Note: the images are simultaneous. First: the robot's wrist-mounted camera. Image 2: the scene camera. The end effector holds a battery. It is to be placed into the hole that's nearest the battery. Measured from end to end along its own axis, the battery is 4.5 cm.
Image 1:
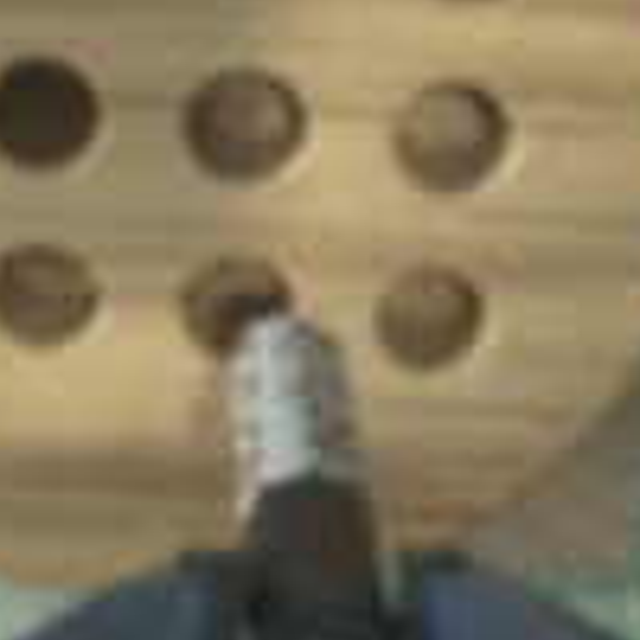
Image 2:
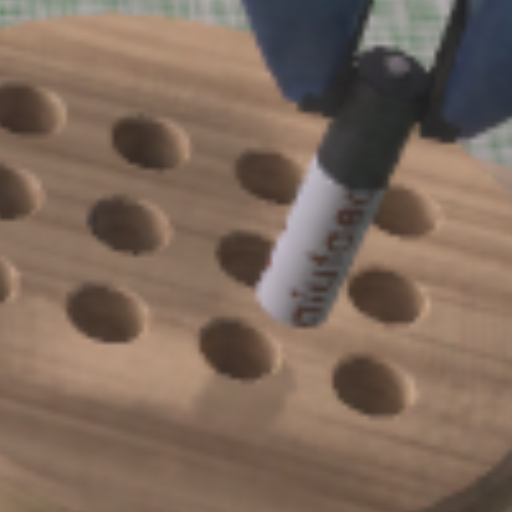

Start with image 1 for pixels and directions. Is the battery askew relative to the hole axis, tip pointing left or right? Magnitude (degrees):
Left, 4°
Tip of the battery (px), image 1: (289, 365)
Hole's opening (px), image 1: (239, 311)
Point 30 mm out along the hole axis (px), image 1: (223, 474)
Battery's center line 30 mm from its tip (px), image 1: (311, 550)
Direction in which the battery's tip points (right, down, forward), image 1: [-0.07, -0.52, 0.85]
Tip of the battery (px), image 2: (292, 302)
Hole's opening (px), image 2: (239, 348)
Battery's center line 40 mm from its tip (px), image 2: (385, 94)
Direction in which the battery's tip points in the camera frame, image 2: [-0.20, 0.74, 0.65]
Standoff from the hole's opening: 10.9 mm
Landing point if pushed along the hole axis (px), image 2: (274, 357)
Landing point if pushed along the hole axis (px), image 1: (290, 312)
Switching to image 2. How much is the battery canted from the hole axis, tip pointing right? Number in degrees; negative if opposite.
-4
